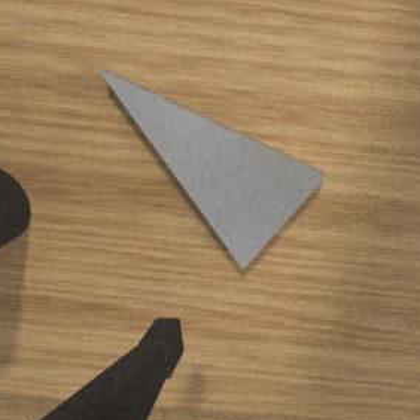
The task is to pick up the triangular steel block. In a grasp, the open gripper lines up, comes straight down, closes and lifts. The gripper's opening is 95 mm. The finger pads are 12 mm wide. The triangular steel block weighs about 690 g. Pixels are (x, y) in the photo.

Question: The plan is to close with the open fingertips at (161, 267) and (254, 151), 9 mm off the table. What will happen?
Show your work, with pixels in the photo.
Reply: Way in: a finger hits the triangular steel block at (263, 159).
Answer: A finger hits the triangular steel block on the way in.
